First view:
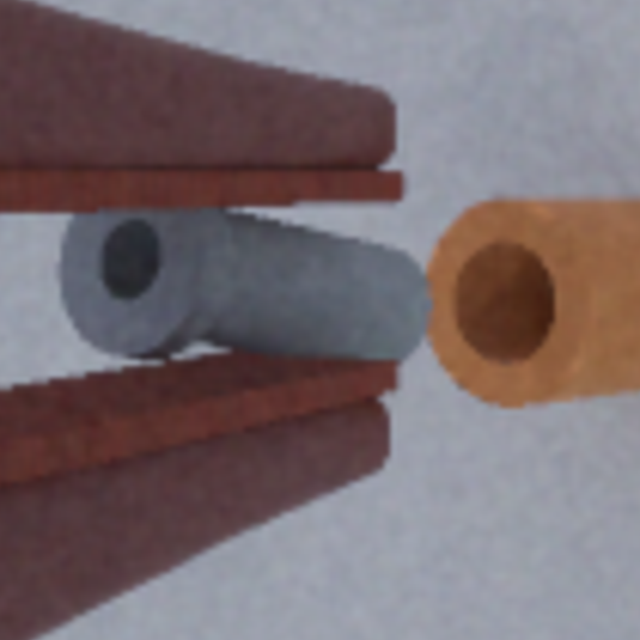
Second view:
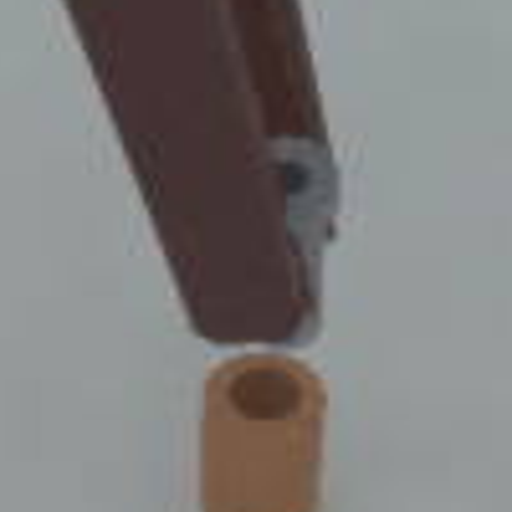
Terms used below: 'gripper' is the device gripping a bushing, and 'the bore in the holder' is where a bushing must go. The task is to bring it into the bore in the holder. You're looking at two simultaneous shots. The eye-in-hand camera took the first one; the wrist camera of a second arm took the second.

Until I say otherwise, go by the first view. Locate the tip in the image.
[379, 309]

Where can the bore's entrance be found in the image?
[503, 302]

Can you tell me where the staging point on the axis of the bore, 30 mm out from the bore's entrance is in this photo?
[132, 327]

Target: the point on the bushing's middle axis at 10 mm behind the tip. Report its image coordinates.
[259, 285]

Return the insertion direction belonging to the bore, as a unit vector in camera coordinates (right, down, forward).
[0.58, -0.02, 0.81]

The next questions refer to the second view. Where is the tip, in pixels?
[284, 321]

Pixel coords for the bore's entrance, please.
[264, 393]

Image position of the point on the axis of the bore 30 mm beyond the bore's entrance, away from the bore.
[277, 139]

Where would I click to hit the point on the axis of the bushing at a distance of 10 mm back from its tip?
[285, 250]

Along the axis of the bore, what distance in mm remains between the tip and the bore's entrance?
9.4 mm

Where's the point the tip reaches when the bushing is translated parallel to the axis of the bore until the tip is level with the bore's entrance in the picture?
[280, 396]

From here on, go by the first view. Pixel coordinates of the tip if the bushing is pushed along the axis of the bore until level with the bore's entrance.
[481, 302]

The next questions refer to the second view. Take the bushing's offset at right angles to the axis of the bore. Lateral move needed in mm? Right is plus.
-1.5 mm

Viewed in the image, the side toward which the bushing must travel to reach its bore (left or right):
Left

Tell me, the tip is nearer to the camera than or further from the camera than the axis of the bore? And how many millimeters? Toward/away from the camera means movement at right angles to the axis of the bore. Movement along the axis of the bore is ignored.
0.2 mm nearer

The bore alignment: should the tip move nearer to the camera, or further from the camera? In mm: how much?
0.2 mm further

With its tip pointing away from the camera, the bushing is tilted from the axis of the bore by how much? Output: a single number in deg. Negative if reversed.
9

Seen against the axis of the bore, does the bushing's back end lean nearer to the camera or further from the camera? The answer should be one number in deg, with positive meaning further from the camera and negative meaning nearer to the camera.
-9

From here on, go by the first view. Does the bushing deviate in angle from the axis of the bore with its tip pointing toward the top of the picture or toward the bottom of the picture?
Down

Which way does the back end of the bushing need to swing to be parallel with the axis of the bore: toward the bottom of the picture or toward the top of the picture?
Down
